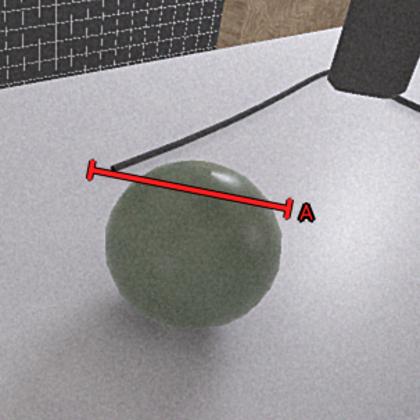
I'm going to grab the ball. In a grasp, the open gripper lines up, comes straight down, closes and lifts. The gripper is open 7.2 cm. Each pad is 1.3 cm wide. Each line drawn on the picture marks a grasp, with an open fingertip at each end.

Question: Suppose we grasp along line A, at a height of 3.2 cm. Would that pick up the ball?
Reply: No
